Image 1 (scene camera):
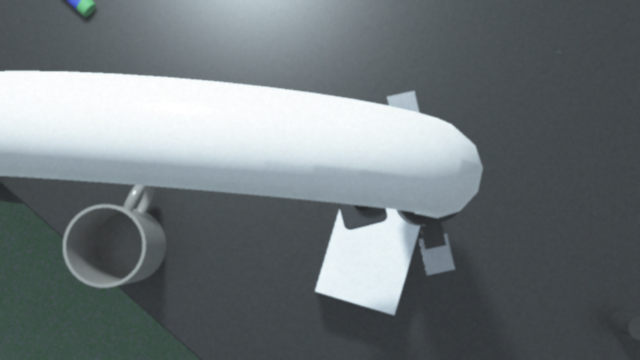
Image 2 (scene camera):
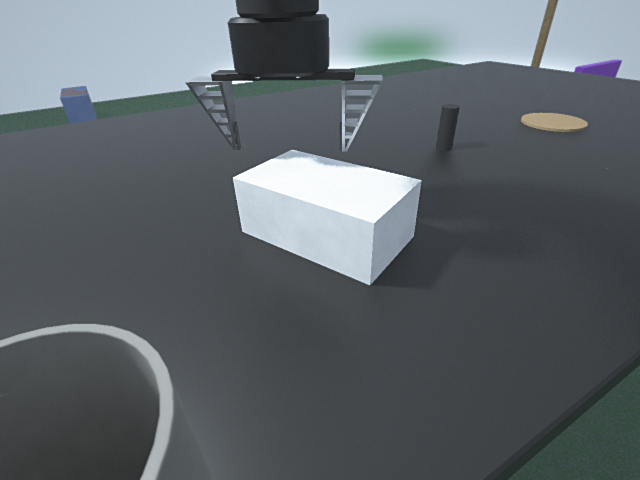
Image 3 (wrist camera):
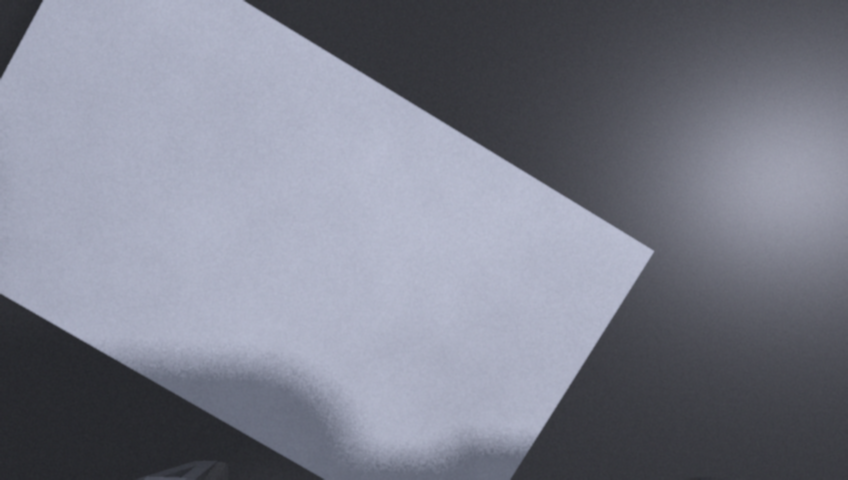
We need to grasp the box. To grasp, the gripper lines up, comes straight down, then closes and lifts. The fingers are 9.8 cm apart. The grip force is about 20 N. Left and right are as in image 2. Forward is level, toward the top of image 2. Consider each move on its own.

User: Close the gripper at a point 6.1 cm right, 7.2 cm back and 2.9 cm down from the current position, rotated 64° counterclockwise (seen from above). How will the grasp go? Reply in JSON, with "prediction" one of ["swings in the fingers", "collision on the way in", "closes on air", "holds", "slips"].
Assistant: {"prediction": "holds"}

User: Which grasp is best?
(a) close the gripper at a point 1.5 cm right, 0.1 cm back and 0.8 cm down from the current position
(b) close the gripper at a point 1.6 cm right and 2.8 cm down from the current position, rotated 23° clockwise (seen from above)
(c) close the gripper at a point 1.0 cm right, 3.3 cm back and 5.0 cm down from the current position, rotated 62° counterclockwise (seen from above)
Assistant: (c)

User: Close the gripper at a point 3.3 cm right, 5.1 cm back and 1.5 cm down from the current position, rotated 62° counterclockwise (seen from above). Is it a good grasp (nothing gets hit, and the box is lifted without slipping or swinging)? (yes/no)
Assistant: yes
